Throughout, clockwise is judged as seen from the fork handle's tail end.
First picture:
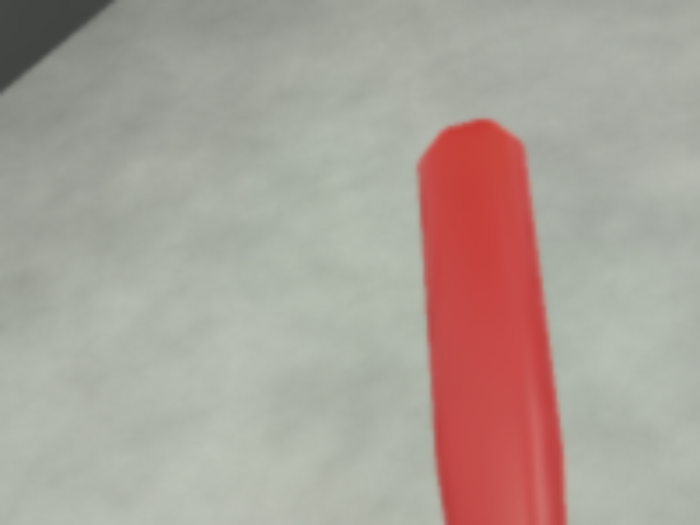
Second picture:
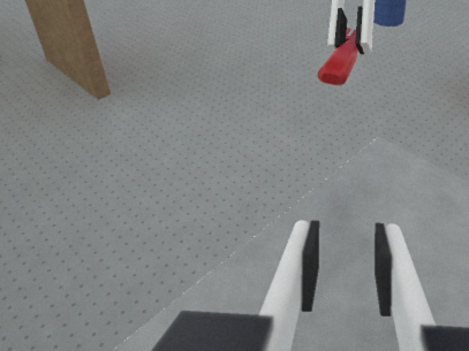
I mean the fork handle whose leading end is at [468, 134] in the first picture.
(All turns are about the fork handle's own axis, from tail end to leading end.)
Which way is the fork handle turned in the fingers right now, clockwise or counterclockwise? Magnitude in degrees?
15° counterclockwise
